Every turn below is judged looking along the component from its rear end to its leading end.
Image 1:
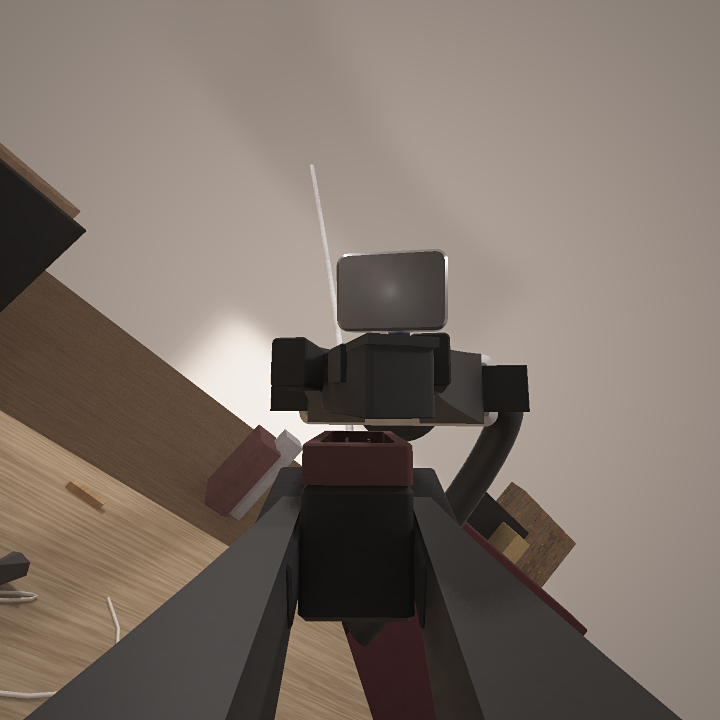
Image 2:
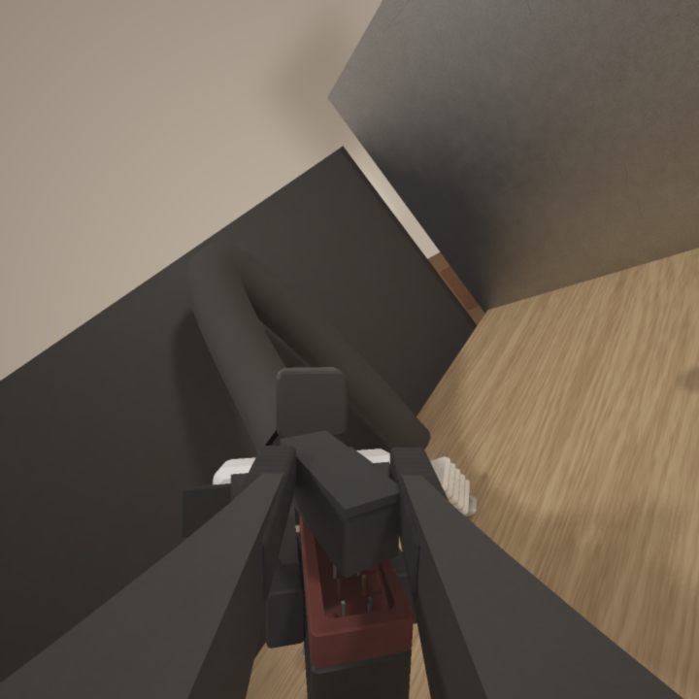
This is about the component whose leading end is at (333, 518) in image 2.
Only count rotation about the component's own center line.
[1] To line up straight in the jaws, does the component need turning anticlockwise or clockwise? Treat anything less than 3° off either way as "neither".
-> clockwise
